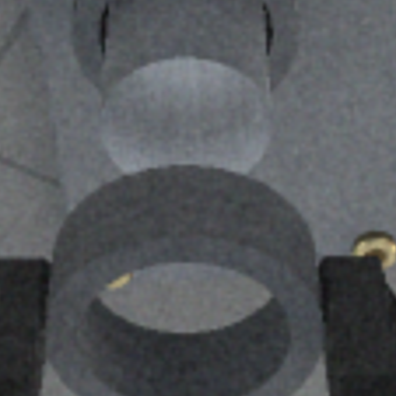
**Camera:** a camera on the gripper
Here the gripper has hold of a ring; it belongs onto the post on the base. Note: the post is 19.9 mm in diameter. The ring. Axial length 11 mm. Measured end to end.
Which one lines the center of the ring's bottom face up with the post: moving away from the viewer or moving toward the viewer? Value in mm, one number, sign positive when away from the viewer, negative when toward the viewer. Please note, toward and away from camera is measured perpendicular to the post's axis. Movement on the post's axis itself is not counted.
-5
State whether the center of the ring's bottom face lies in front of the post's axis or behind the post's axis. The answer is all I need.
behind
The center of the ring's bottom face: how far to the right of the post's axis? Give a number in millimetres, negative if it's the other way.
0
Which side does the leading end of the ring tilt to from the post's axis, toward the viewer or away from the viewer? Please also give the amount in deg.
0.0°
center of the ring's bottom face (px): (184, 263)
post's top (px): (186, 127)
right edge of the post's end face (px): (272, 127)
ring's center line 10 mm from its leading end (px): (185, 332)
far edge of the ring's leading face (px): (185, 353)
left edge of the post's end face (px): (100, 127)
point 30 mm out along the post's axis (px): (186, 319)
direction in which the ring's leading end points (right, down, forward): [-0.03, -0.60, 0.80]
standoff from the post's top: 17 mm
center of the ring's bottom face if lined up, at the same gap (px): (186, 226)
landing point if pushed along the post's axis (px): (184, 163)
